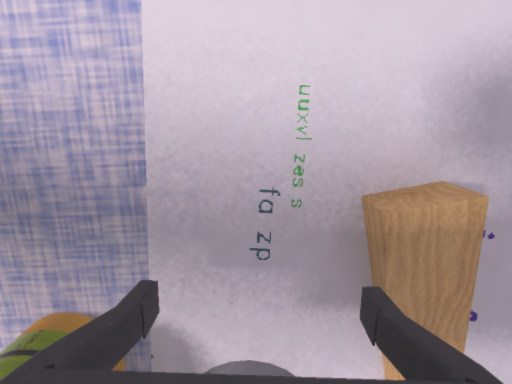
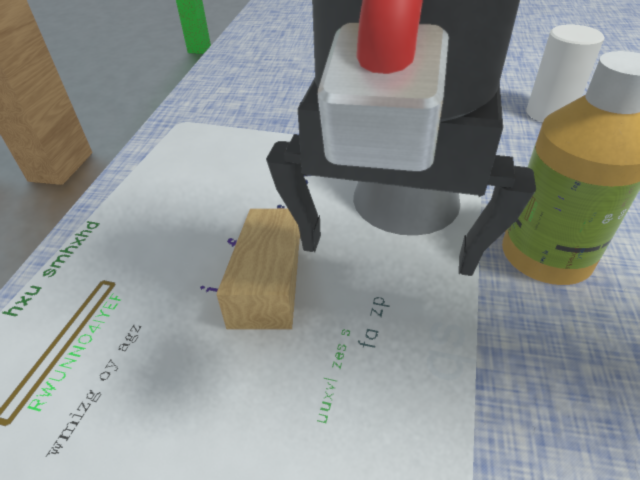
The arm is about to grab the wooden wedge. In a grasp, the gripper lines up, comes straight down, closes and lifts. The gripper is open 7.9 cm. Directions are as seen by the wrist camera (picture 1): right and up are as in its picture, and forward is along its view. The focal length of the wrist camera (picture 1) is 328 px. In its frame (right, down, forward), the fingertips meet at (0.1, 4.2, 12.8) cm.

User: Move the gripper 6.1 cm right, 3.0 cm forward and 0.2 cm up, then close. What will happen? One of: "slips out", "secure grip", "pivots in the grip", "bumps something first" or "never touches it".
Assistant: secure grip
